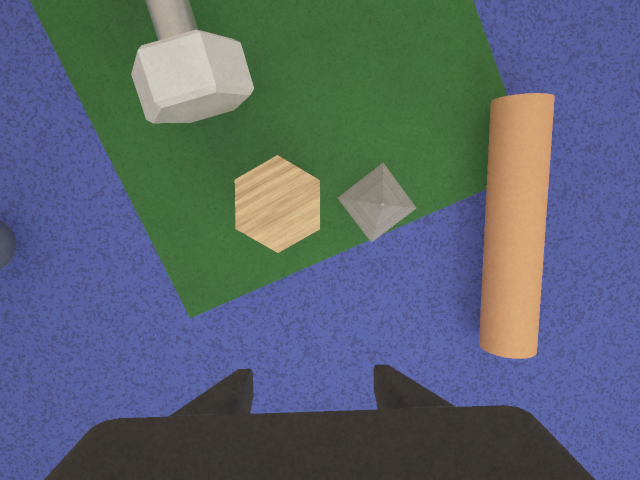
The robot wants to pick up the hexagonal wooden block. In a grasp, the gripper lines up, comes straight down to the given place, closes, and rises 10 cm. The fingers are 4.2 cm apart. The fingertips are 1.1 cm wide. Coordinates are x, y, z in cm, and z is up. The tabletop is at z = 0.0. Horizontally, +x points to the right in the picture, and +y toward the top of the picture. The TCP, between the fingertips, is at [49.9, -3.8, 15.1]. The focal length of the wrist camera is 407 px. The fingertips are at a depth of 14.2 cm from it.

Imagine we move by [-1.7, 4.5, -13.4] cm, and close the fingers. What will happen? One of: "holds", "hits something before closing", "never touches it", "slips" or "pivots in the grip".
hits something before closing

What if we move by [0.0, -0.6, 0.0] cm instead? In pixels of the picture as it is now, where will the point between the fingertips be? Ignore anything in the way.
[313, 395]

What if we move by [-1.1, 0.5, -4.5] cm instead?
[287, 324]
